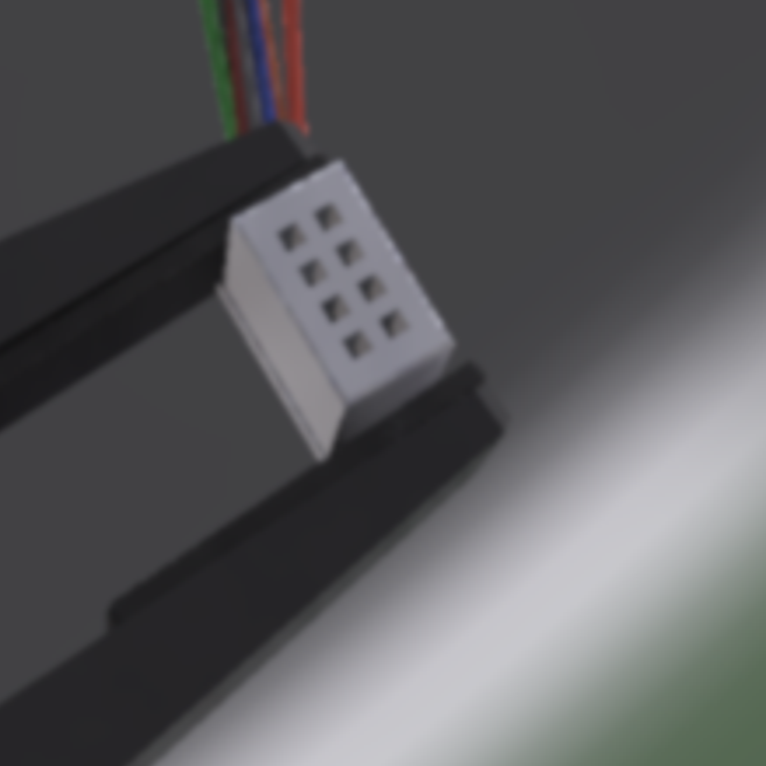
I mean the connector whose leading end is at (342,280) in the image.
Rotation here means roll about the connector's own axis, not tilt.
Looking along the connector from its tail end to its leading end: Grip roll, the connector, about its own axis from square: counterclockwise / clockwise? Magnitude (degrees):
Counterclockwise, 4°

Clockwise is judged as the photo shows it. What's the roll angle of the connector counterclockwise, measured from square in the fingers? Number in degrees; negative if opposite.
-4
